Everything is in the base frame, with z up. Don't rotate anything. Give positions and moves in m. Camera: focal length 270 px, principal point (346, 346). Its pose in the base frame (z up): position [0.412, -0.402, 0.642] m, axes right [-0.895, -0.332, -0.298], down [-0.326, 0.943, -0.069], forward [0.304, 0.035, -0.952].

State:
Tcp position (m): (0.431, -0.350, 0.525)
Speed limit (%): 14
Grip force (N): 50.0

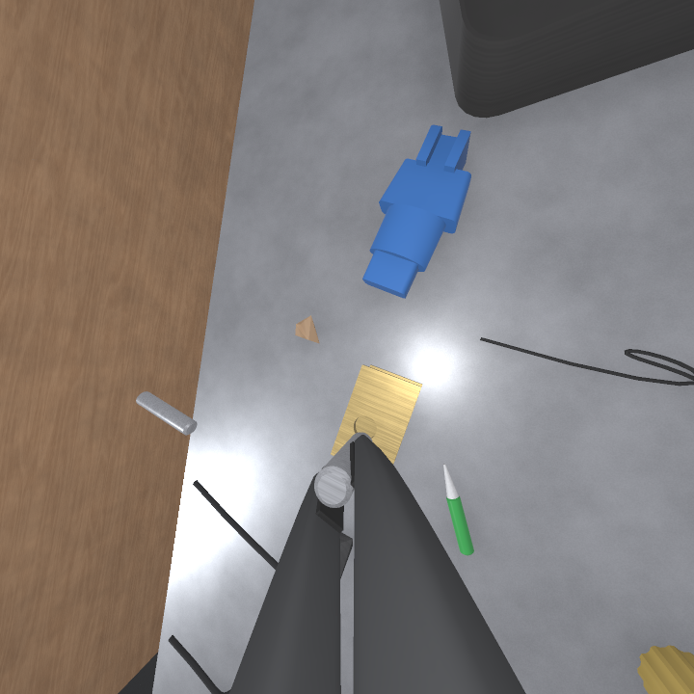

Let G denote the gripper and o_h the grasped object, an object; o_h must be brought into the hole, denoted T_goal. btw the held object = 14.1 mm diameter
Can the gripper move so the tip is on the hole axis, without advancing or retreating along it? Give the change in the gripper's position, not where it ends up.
(0.004, -0.005, 0.000)
